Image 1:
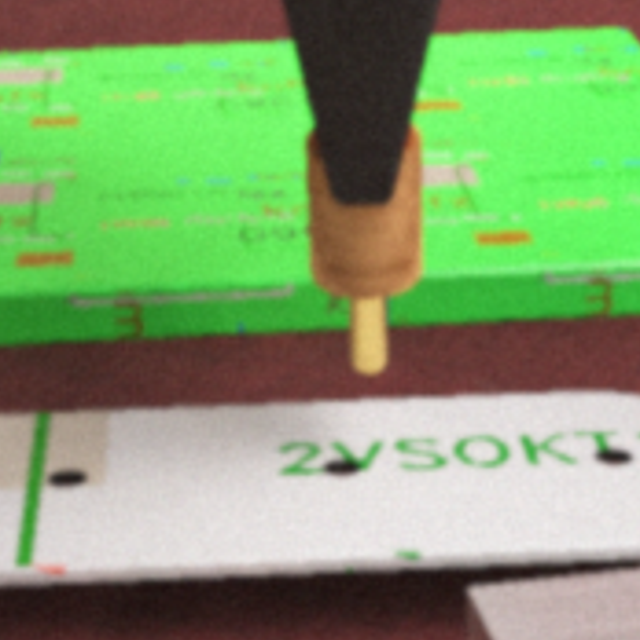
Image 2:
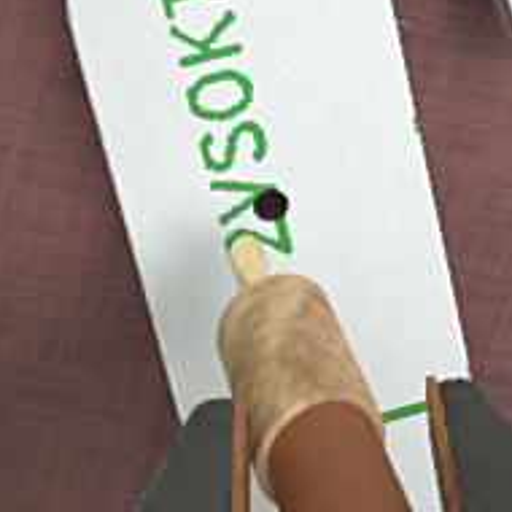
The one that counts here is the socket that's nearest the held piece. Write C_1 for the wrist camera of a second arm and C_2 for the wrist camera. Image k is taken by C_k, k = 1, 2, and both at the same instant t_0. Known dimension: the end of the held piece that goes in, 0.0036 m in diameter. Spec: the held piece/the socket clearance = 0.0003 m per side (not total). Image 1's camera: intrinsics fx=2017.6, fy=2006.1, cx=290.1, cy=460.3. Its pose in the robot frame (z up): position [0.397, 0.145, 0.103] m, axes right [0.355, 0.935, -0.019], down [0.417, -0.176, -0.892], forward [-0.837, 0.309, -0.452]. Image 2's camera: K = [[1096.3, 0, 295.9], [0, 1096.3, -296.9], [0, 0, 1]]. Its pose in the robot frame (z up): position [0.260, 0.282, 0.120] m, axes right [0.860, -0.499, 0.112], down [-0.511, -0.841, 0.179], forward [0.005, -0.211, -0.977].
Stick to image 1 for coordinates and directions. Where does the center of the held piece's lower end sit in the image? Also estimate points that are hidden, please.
(369, 364)
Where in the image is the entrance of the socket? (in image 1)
(341, 467)
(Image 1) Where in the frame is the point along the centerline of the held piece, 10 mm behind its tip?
(366, 279)
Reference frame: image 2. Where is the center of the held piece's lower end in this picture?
(244, 248)
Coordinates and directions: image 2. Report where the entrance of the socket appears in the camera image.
(271, 205)
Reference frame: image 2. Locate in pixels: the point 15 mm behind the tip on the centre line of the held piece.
(286, 358)
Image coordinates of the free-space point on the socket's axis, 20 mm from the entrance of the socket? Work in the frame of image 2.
(290, 341)
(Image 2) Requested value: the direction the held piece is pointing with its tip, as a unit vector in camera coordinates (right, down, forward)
[-0.29, -0.17, 0.94]
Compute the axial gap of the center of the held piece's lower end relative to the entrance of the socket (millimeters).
9.9
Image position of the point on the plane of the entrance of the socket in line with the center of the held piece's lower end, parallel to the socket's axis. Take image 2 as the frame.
(238, 188)
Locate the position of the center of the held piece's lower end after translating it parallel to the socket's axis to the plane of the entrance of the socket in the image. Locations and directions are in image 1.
(369, 453)
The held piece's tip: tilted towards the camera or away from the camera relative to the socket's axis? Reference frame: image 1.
away
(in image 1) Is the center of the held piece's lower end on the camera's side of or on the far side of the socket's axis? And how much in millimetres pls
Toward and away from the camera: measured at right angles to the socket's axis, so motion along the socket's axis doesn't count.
3.2 mm to the far side
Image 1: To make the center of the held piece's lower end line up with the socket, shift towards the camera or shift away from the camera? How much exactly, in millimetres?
3.2 mm towards
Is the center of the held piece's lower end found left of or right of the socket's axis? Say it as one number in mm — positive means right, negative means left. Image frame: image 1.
2.8
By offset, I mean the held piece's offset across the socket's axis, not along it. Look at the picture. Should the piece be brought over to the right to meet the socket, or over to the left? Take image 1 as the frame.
left
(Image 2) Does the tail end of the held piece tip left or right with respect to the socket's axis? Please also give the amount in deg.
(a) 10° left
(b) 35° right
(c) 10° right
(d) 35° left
c
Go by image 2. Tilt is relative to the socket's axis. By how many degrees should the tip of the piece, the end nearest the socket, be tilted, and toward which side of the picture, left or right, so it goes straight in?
10° to the right
